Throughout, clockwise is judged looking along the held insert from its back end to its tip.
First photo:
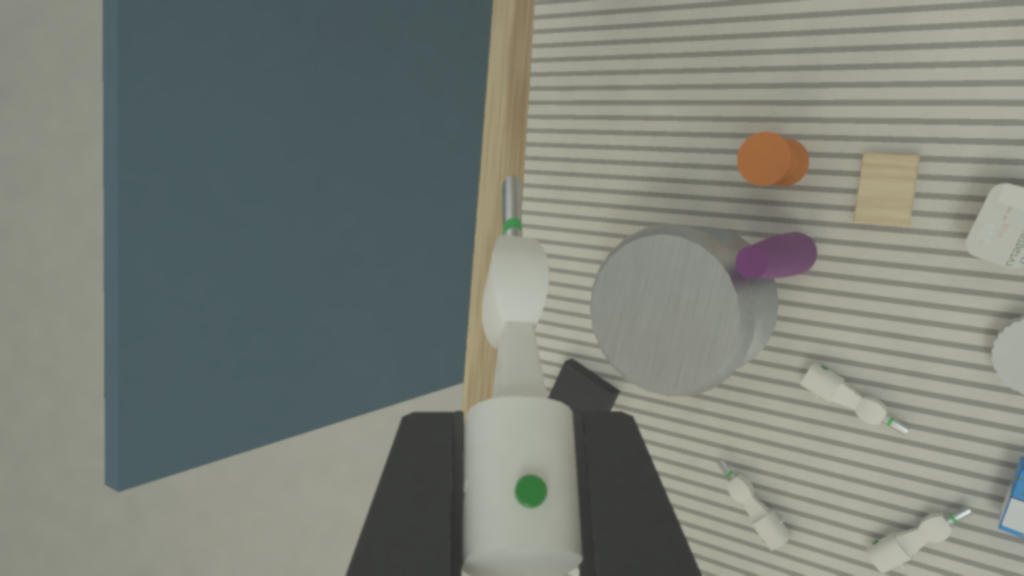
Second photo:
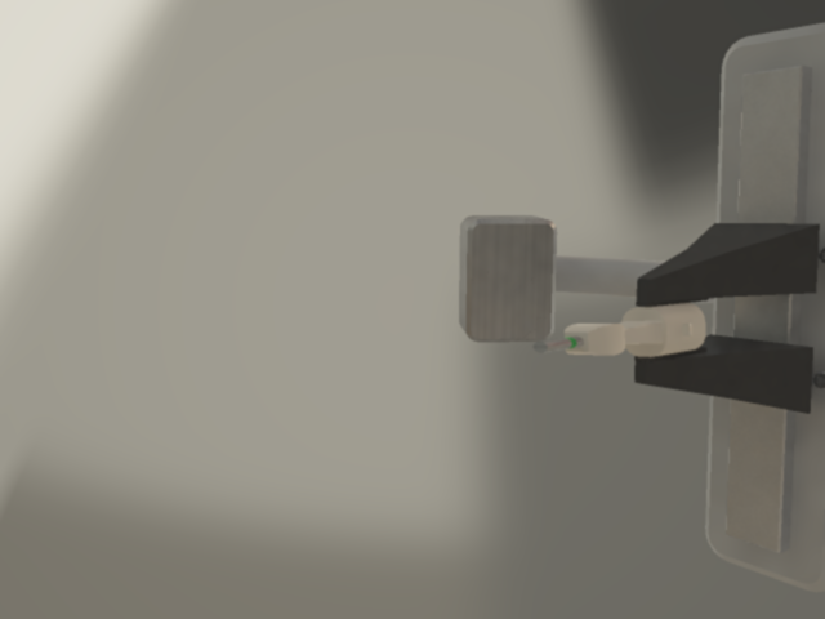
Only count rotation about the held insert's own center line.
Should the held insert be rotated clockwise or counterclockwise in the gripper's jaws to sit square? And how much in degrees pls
6° counterclockwise
